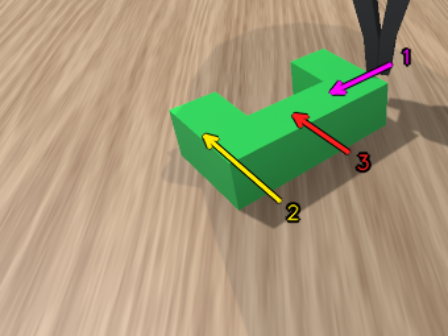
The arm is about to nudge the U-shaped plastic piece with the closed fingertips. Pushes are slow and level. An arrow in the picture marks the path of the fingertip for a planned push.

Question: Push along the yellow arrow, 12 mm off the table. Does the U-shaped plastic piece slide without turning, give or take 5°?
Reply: No
